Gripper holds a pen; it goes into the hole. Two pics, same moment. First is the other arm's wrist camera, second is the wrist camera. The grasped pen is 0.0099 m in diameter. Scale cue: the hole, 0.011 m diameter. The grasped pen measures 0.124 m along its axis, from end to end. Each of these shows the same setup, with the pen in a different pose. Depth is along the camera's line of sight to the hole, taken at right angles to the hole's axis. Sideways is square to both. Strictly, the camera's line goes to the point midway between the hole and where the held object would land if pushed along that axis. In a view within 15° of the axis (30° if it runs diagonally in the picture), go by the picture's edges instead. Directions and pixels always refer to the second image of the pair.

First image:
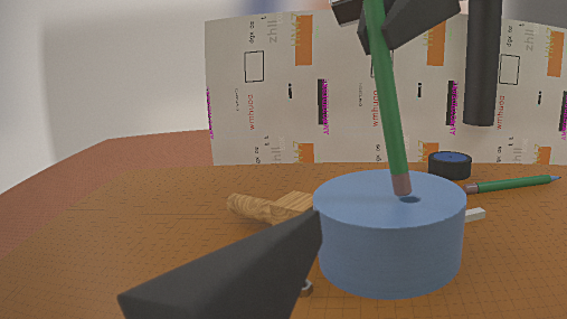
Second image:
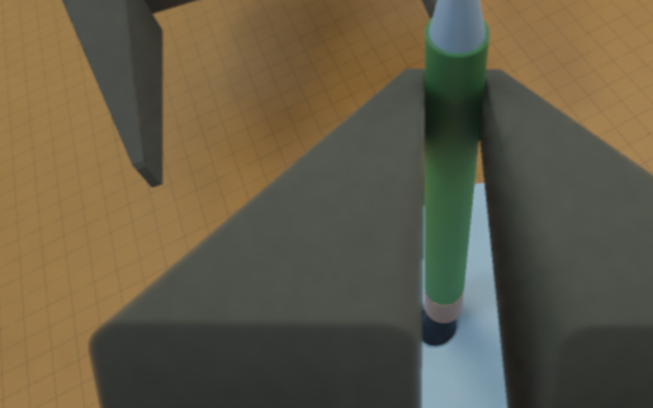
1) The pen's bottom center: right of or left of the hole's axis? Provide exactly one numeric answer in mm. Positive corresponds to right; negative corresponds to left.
3.7
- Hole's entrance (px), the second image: x=435, y=323
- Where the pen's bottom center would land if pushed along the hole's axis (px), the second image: x=445, y=310
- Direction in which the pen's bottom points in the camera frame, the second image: [0.00, 0.66, 0.75]

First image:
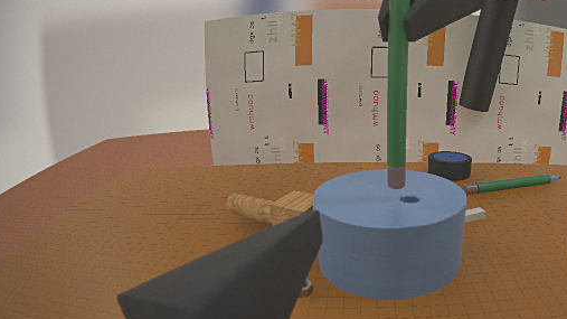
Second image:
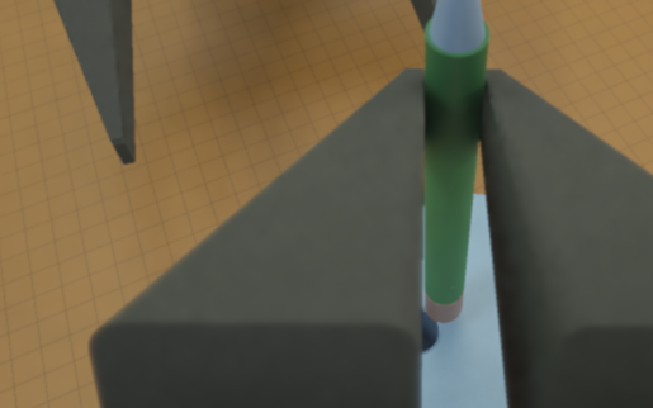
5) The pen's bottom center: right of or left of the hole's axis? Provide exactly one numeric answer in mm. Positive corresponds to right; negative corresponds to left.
6.4
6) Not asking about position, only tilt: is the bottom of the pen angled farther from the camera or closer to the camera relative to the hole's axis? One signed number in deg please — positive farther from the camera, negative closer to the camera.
-2.3
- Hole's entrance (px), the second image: x=418, y=329
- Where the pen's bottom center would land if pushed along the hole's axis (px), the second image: x=442, y=315
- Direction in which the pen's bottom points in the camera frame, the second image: [0.00, 0.66, 0.75]

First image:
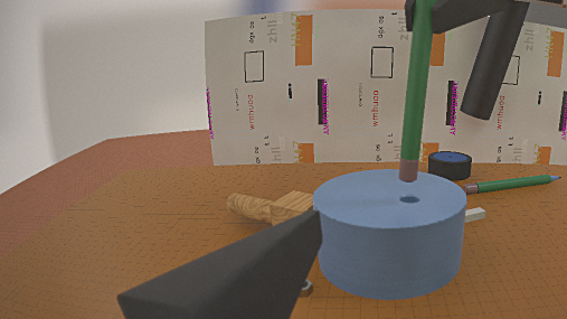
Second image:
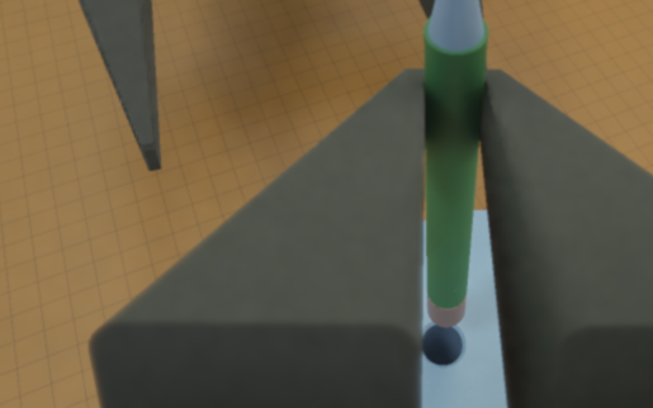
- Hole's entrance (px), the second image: x=442, y=343
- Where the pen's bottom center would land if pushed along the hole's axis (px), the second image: x=442, y=327
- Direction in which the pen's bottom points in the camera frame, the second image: [0.00, 0.67, 0.74]
